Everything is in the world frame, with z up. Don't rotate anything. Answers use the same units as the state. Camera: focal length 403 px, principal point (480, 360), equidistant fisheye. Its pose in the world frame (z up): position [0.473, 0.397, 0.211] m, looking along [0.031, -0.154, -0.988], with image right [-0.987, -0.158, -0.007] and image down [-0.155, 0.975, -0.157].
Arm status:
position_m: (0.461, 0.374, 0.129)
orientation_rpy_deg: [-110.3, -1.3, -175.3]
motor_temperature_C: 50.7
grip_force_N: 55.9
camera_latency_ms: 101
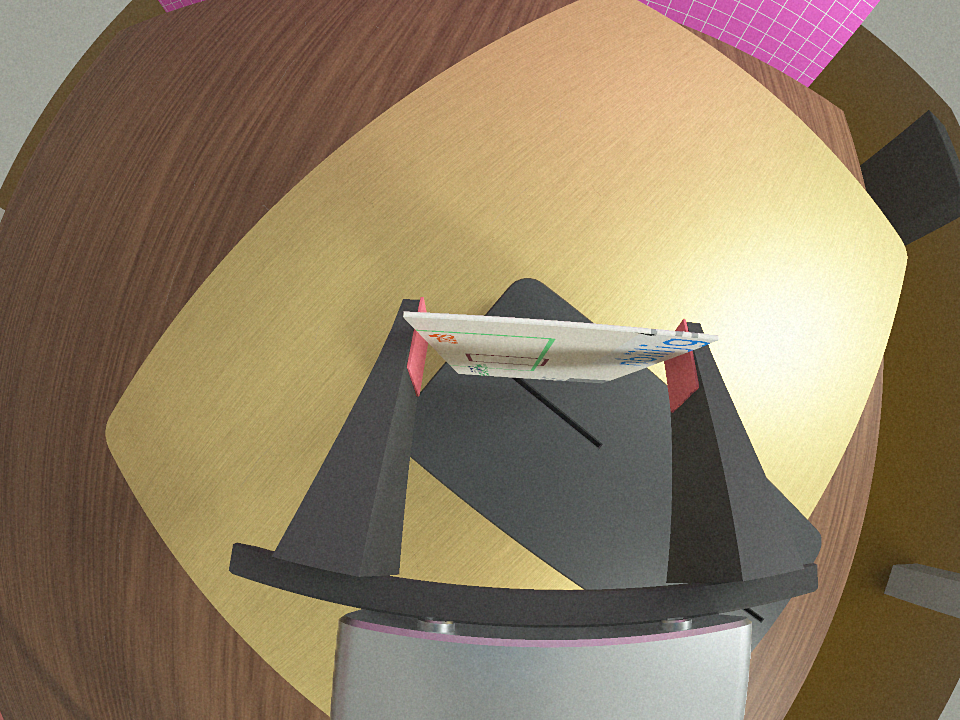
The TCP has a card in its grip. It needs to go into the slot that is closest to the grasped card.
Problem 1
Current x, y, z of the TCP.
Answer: (0.461, 0.374, 0.129)
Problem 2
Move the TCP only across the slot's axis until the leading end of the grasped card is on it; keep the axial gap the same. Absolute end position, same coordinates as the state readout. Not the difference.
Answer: (0.452, 0.382, 0.129)
